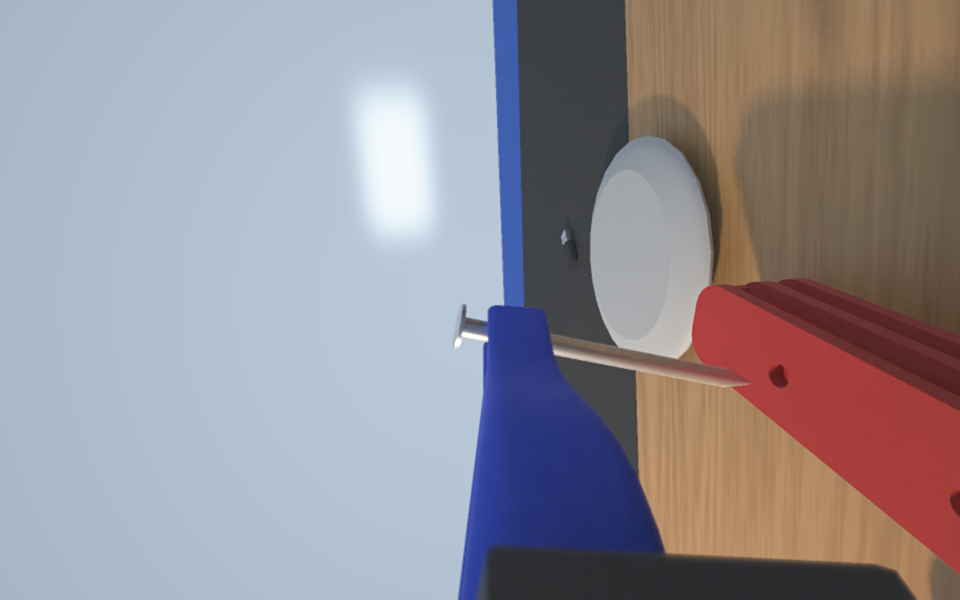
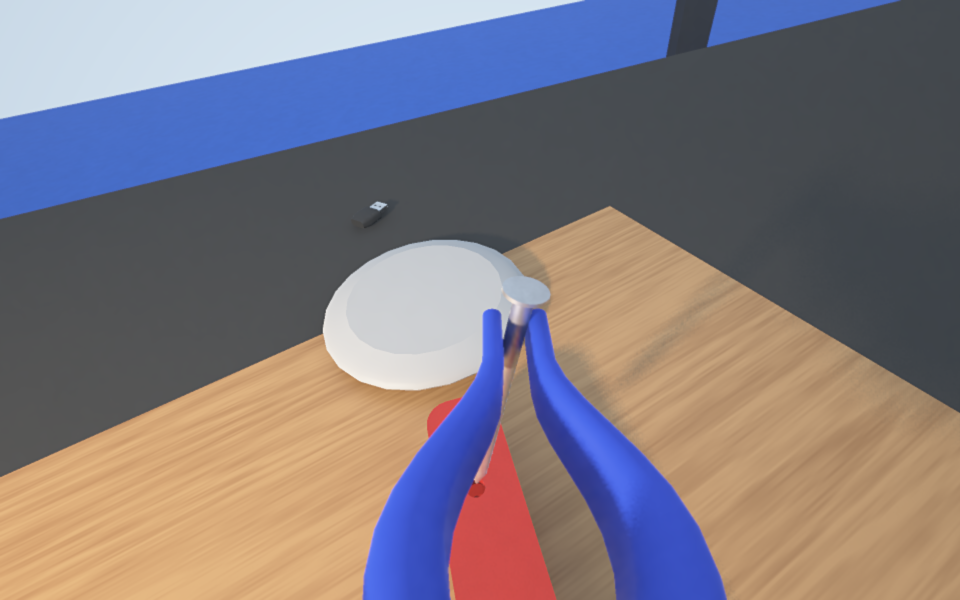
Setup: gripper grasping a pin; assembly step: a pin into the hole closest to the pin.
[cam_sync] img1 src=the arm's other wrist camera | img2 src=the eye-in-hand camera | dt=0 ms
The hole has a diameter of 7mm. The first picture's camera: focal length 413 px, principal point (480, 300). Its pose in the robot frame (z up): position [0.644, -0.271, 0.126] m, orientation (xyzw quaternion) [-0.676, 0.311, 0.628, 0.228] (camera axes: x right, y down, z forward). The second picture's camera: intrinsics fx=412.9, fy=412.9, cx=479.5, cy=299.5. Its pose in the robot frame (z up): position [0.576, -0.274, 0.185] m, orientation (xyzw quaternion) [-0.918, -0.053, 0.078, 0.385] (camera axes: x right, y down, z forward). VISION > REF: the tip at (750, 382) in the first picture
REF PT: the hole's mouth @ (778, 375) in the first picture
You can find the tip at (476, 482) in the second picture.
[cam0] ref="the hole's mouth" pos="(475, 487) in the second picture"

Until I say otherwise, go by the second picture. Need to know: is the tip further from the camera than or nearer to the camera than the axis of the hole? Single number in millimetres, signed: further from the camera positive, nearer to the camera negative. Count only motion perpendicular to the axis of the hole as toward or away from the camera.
-2.8
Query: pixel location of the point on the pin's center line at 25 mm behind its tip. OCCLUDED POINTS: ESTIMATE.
(488, 438)
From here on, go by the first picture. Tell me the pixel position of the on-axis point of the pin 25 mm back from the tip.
(666, 366)
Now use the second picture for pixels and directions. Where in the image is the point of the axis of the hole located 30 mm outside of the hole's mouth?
(465, 449)
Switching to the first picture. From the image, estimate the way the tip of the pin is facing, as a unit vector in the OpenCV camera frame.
[0.97, 0.20, 0.14]
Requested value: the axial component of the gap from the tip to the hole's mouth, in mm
10.8
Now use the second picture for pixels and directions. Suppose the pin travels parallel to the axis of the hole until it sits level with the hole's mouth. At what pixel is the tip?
(479, 494)
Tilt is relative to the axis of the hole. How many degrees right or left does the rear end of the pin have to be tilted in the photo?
16° left.
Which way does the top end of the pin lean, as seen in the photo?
Right
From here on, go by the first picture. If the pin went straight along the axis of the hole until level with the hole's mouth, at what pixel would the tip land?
(787, 378)
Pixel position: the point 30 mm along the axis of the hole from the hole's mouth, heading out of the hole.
(677, 386)
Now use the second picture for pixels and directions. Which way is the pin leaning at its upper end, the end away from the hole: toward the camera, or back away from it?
Back away from it
